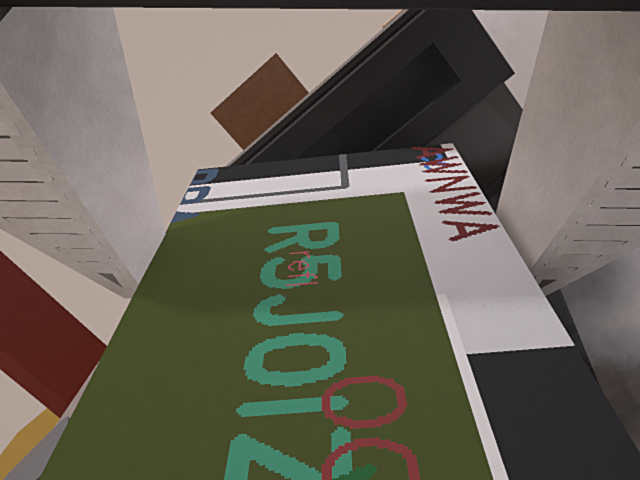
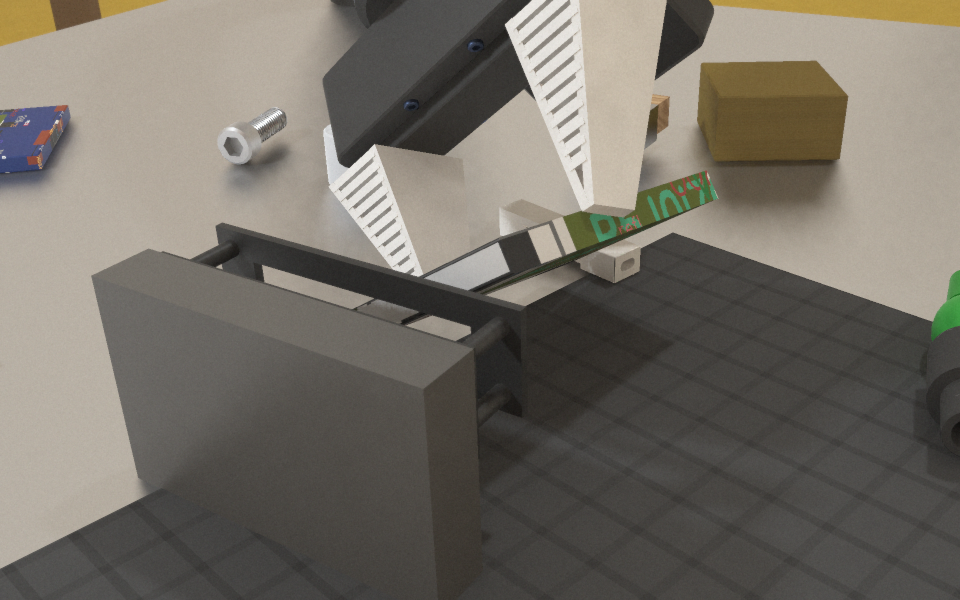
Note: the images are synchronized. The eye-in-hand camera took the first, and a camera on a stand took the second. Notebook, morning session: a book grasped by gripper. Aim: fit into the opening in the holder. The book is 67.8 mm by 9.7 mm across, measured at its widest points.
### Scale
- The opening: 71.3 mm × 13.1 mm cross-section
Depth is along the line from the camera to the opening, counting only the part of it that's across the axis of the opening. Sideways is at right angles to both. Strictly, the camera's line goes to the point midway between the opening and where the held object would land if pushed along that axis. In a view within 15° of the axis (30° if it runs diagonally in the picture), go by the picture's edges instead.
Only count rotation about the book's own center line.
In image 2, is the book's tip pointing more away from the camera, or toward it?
toward
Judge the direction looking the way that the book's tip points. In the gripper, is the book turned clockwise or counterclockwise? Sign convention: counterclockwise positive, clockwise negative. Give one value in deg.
7
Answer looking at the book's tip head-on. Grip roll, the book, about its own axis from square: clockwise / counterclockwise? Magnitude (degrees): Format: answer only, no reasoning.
clockwise, 7 degrees
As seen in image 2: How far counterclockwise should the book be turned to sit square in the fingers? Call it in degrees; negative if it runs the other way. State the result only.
7
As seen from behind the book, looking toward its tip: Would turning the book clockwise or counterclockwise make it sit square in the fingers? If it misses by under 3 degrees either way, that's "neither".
clockwise
